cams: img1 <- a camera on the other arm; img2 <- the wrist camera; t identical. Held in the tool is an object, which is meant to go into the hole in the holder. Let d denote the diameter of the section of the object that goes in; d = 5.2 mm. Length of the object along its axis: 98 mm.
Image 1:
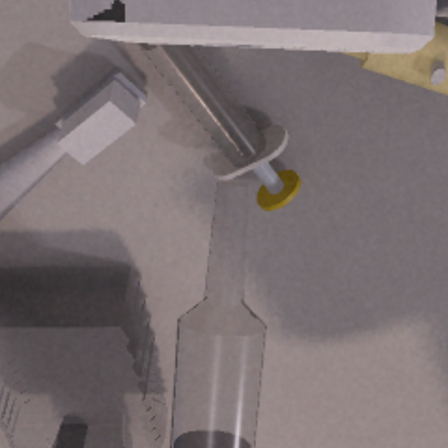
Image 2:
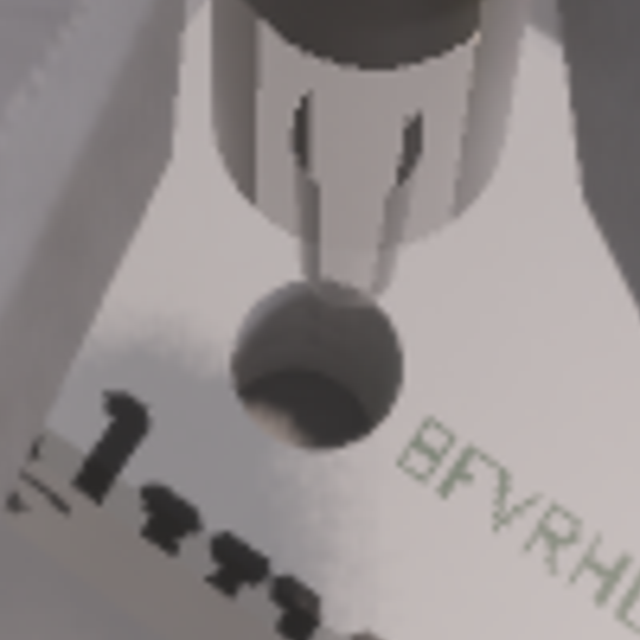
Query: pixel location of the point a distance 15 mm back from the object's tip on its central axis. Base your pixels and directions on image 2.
x=357, y=134

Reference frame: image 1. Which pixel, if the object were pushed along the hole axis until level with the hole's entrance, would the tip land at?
x=236, y=45

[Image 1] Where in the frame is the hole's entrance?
x=235, y=45

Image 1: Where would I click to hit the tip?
x=233, y=183

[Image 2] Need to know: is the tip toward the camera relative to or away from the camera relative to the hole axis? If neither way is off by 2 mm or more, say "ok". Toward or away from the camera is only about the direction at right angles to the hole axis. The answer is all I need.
ok

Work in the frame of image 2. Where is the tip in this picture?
x=347, y=259

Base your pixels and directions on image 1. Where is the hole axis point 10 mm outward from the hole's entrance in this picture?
x=233, y=131

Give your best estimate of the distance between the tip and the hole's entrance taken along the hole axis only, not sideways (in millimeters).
16

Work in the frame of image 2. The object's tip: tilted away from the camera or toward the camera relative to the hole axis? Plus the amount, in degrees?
1° toward

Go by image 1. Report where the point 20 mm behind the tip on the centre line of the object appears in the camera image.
x=221, y=337

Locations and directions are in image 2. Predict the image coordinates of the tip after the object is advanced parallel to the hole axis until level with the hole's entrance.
x=320, y=366

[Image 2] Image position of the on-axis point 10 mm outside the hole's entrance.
x=333, y=300

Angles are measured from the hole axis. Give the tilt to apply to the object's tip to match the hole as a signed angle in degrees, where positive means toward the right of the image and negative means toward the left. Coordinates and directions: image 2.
-3°

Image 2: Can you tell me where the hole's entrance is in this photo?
x=317, y=364
